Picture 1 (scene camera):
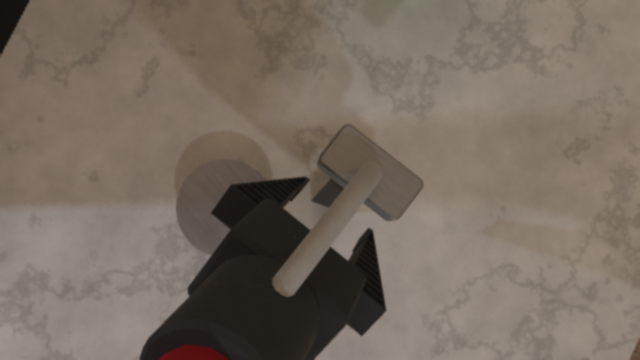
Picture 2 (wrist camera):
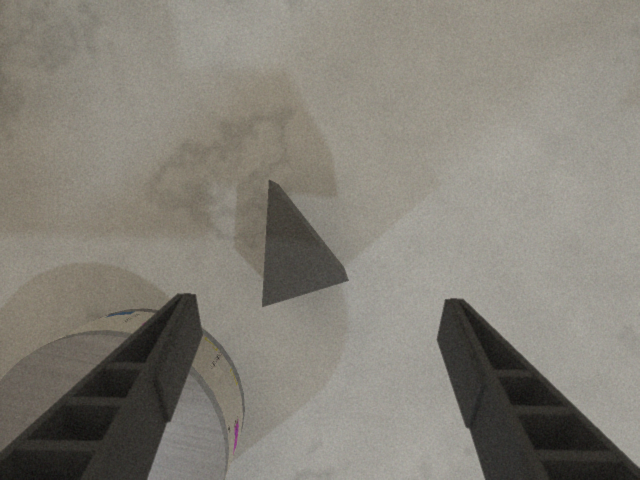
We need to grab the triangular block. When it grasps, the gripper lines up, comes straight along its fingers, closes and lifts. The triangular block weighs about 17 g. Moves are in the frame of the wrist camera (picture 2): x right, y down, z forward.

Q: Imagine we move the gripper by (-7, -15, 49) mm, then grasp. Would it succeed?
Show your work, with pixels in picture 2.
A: Open fingertips: (220, 250) and (383, 253)
Their height above the table: 16 mm
Way in: clear.
The fingers overlap it by 19 mm from their tips.
Width at the pads: 29 mm
Once gripped, the pads press on it head-on.
Weight: about 17 g
Center of mass: (296, 251)
The pads can hold that.
Answer: Yes
